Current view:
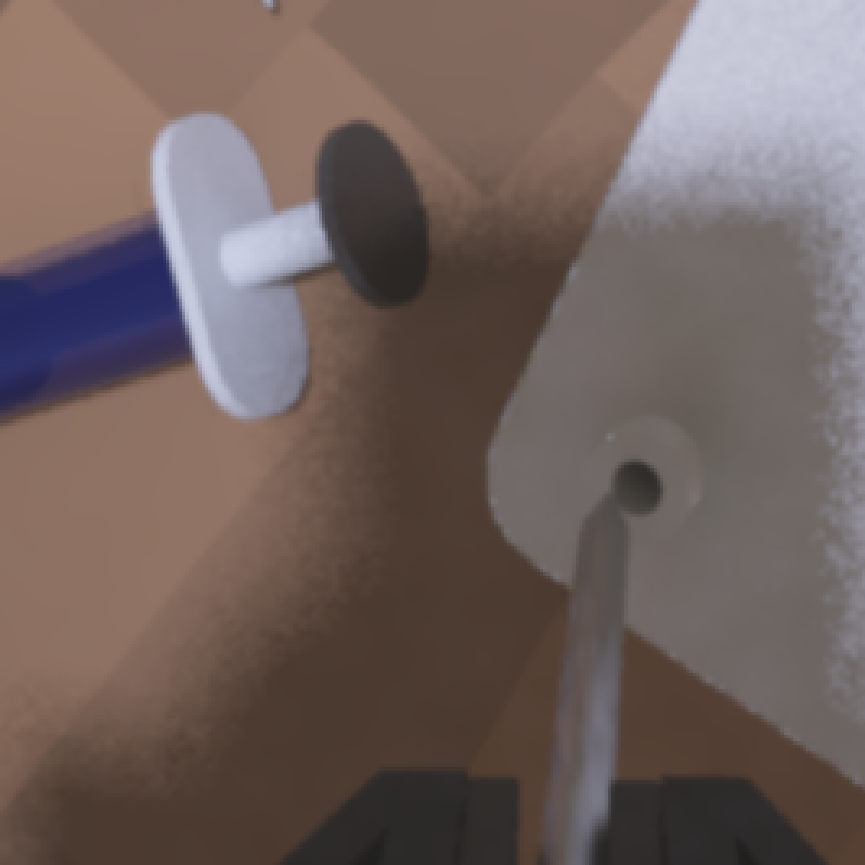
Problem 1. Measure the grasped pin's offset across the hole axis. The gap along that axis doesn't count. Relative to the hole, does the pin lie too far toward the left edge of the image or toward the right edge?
It lies too far toward the left edge.

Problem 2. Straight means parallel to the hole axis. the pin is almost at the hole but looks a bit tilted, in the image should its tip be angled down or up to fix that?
its tip should be angled down.

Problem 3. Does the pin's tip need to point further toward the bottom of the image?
Yes

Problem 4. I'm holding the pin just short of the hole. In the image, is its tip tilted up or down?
Up

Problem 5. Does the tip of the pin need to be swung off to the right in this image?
Yes.
